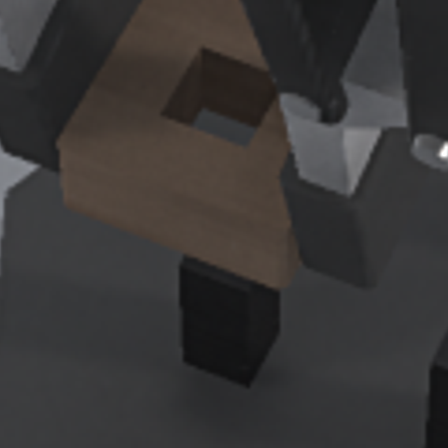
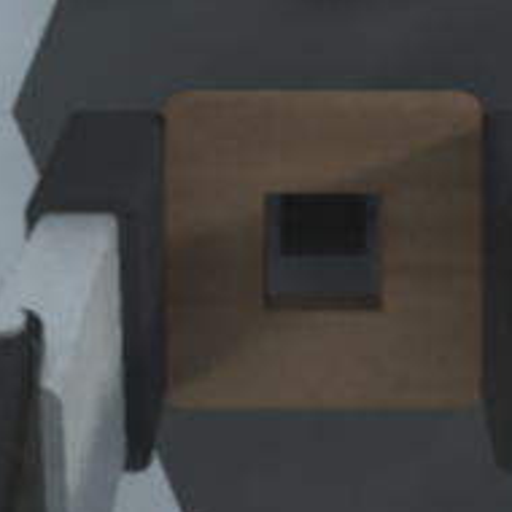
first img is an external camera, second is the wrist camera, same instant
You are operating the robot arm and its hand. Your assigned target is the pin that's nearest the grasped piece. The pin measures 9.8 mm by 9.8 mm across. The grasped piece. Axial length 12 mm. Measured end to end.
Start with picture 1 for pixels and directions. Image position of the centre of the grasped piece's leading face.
[224, 158]

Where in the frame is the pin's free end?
[229, 250]

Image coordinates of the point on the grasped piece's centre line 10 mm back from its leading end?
[223, 107]

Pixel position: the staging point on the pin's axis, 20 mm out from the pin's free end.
[226, 155]

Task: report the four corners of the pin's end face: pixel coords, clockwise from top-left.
[210, 208], [279, 235], [247, 292], [178, 265]

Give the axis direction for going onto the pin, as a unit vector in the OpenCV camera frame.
[-0.01, 0.46, 0.89]

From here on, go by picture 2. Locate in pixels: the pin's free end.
[323, 213]

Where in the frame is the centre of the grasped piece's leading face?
[323, 238]

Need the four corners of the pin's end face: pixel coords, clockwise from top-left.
[280, 170], [366, 170], [366, 256], [280, 256]

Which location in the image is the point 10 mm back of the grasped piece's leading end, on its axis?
[323, 249]

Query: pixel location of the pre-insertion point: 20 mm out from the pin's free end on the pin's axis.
[323, 231]

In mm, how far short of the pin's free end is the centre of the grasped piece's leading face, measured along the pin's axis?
20 mm

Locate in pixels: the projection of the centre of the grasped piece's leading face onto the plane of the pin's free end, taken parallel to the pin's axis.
[323, 219]

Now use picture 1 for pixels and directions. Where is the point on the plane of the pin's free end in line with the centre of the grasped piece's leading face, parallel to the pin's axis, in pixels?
[226, 254]

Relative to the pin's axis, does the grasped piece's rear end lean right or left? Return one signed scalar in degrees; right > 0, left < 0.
0.2

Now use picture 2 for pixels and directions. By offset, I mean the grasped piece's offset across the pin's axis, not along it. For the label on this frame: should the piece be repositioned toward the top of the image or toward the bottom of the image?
Top

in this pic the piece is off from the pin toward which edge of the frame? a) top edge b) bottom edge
b
